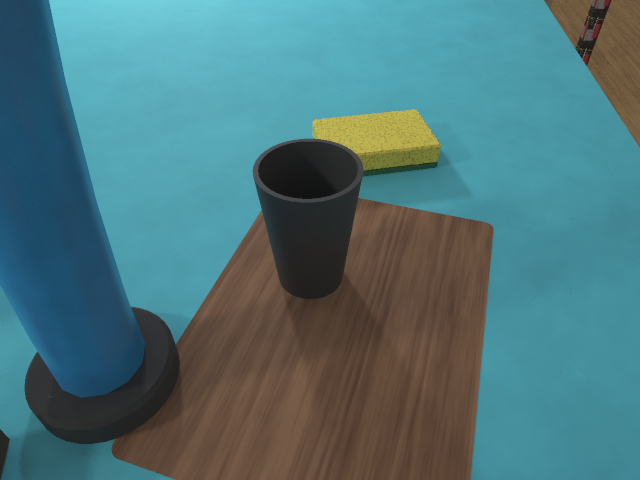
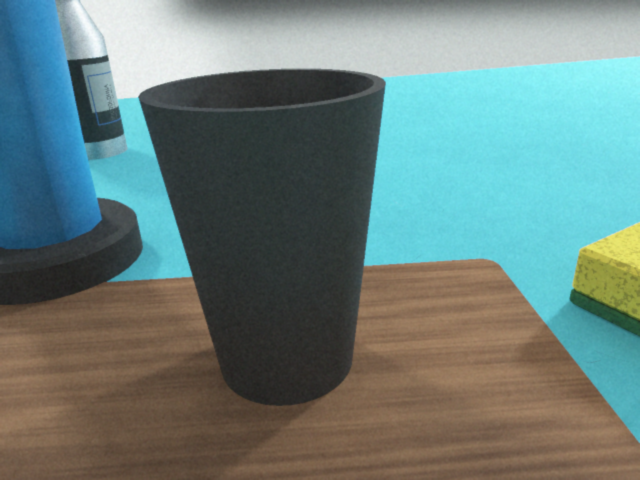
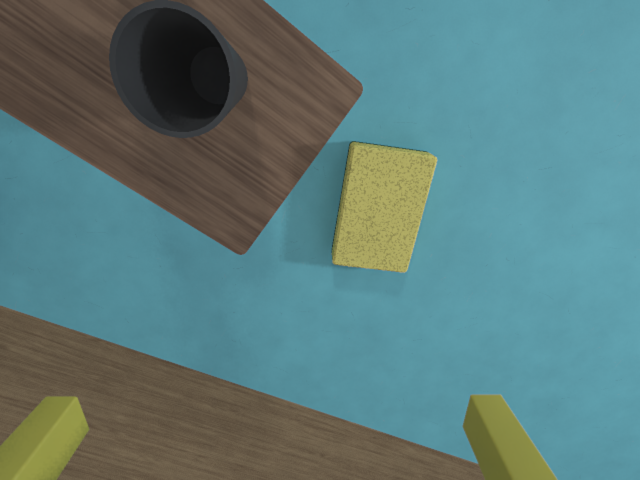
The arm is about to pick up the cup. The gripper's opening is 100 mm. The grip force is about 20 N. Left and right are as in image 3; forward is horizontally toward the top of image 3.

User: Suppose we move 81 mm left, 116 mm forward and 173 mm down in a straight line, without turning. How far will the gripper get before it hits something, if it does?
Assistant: All the way
